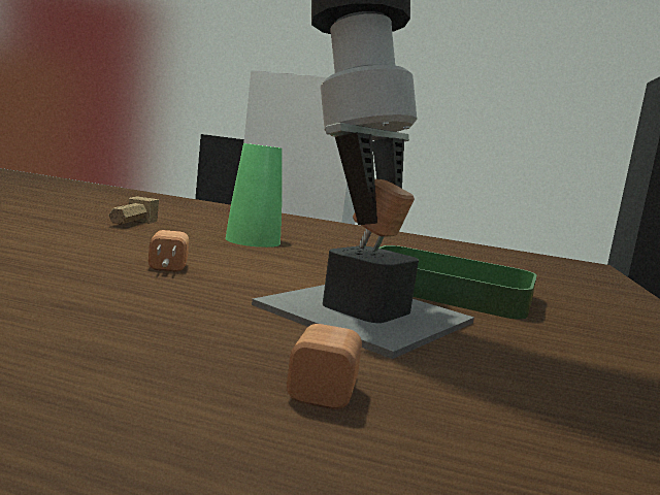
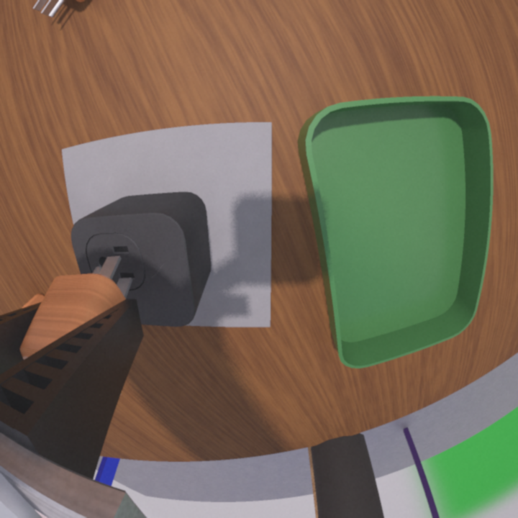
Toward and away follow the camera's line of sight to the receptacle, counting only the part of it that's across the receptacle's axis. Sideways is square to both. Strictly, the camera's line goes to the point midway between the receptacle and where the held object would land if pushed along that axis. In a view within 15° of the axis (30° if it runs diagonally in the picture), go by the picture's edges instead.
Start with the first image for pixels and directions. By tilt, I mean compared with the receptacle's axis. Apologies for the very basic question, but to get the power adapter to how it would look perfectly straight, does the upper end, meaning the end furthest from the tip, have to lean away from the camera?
Yes

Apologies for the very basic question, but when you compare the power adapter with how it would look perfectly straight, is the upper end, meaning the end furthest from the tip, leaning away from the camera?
No

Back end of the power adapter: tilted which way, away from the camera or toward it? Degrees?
Toward the camera, 7°

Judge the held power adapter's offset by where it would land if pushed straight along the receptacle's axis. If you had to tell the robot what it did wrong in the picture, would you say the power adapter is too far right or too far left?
I'd say it's too far right.

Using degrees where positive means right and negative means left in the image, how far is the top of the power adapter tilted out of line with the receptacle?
16°

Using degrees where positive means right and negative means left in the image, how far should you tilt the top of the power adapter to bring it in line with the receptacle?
-16°

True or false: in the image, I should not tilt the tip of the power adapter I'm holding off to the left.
True
